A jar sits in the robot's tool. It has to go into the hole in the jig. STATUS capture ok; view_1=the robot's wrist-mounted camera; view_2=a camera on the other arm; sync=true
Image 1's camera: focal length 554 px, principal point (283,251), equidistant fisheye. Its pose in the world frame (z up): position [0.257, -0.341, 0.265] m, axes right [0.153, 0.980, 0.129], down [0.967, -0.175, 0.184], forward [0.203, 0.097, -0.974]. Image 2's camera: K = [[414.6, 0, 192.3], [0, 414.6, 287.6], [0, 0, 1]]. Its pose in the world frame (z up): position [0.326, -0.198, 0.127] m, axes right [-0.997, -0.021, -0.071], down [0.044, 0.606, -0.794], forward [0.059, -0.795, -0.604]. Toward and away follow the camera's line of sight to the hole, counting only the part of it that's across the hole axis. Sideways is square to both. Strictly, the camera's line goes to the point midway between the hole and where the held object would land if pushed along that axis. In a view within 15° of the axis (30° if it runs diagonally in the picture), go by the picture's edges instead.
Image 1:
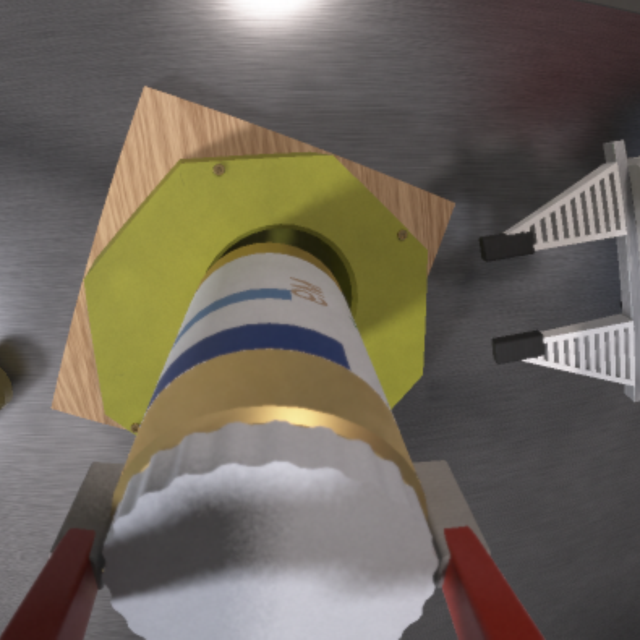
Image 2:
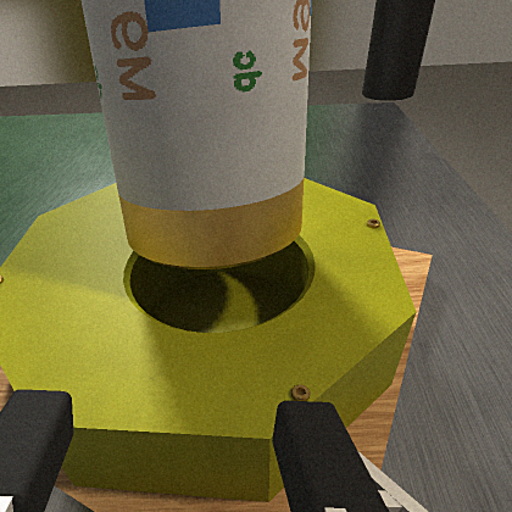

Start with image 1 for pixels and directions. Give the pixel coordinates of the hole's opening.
(280,305)
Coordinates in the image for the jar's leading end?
(268,316)
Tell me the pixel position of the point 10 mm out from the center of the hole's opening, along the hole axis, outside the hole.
(284,312)
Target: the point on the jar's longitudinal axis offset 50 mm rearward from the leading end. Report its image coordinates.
(268,369)
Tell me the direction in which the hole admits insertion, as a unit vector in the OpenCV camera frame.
[-0.20, -0.21, 0.96]
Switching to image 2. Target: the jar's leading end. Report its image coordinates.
(213,231)
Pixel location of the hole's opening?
(216,262)
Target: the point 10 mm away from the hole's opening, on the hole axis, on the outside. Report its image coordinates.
(214,240)
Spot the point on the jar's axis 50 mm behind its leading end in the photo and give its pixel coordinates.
(201,76)
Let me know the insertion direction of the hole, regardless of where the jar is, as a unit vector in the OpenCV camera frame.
[0.11, 0.75, 0.66]
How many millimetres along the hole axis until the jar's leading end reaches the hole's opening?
9.4 mm
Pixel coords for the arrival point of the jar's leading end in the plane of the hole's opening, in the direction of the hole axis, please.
(215,252)
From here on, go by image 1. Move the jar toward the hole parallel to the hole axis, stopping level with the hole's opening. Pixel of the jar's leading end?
(264,309)
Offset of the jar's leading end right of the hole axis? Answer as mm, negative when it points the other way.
-6.3
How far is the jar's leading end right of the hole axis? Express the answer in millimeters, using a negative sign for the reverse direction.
-6.3
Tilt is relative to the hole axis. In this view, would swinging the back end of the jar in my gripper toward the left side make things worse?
Yes
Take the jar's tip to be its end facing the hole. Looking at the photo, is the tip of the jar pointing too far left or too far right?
It's pointing too far right.
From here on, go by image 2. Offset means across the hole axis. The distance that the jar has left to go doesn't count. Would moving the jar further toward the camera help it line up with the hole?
Yes
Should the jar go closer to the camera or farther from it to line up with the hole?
Closer
